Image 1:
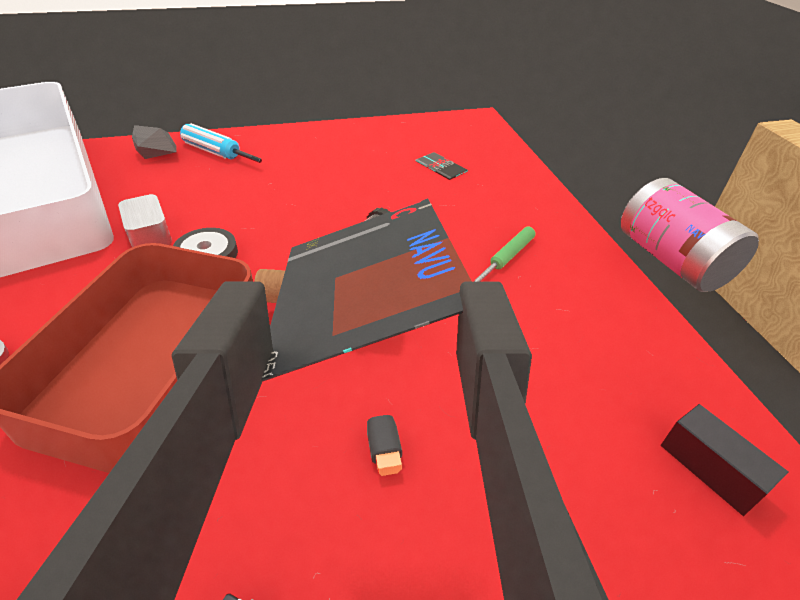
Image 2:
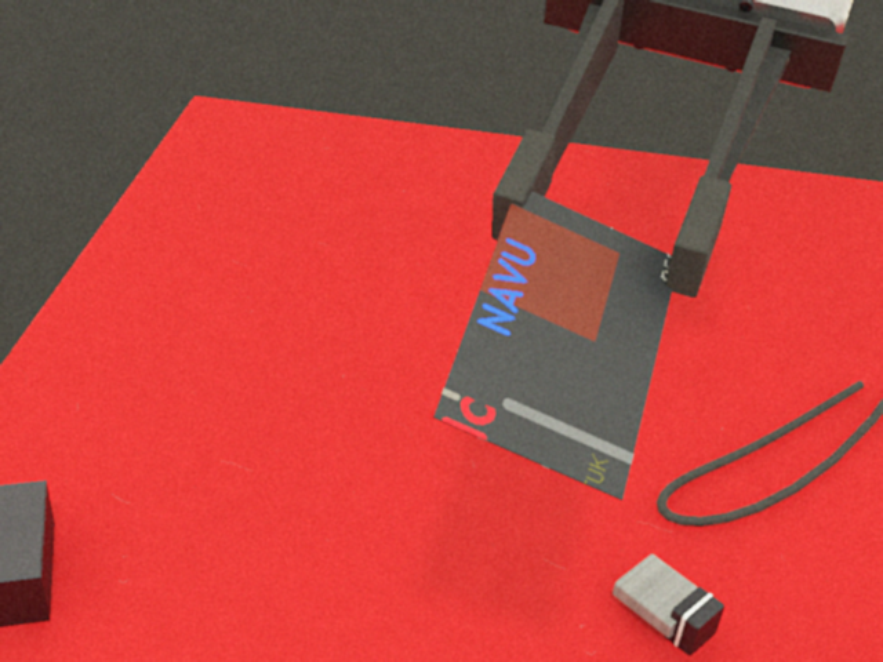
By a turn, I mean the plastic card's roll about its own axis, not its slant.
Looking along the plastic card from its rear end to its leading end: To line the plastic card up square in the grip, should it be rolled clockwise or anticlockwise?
clockwise
